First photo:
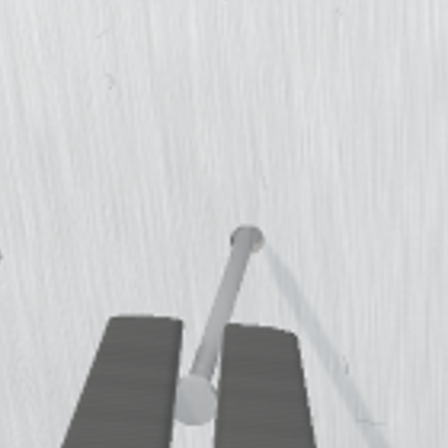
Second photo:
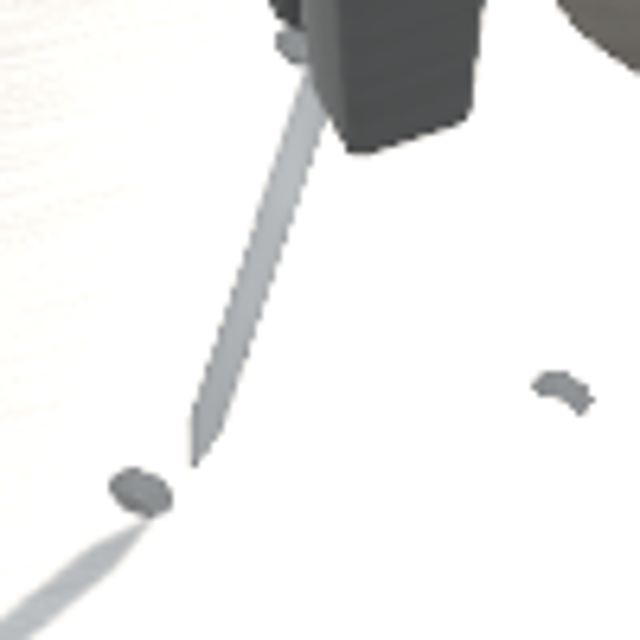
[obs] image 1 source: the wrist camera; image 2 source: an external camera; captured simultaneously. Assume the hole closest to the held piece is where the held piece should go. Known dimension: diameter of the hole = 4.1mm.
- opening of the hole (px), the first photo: (247, 240)
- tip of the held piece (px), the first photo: (249, 226)
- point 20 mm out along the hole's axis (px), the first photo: (244, 321)
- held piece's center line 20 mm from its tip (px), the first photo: (224, 304)
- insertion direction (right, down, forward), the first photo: [0.01, -0.42, 0.91]
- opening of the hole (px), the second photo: (141, 492)
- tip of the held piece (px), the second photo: (191, 468)
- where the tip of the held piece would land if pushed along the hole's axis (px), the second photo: (182, 489)
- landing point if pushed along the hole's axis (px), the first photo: (249, 219)
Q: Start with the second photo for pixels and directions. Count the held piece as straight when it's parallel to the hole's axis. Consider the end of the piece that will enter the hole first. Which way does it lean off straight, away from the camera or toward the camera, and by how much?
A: Toward the camera, 6°
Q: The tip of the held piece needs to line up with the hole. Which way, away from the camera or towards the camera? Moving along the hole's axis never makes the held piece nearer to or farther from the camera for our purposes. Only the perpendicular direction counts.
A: towards
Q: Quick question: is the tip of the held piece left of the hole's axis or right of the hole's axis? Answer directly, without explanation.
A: right
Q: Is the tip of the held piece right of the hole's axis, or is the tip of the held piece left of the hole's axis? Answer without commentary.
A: right
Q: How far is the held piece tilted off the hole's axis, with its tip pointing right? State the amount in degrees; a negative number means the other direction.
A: +4
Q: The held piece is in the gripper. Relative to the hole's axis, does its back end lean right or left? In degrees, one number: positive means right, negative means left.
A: -4
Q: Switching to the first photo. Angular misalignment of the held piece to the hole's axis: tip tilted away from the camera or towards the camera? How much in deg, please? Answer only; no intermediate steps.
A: 1° away
